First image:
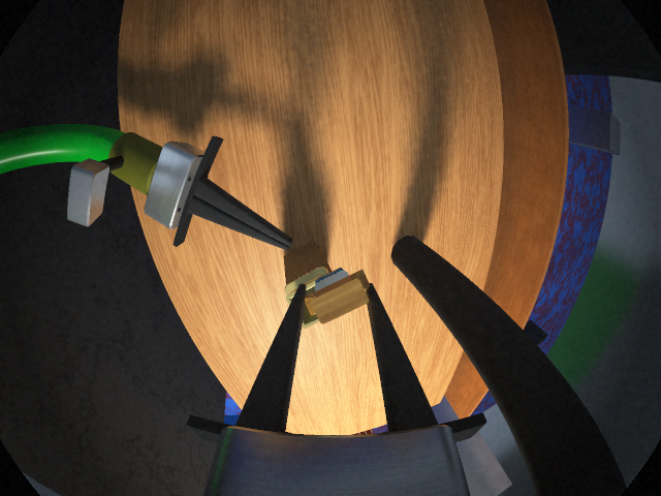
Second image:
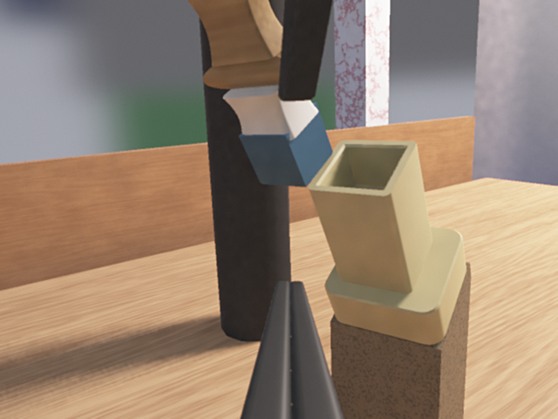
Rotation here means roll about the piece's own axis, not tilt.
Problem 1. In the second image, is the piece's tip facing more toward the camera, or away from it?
Away
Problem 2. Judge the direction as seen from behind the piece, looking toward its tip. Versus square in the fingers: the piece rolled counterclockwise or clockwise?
Counterclockwise
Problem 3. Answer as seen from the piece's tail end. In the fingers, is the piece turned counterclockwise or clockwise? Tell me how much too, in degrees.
25° counterclockwise
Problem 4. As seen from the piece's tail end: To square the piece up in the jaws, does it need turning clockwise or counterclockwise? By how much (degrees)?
25° clockwise
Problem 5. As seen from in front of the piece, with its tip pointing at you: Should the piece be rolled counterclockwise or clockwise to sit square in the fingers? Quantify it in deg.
25° counterclockwise
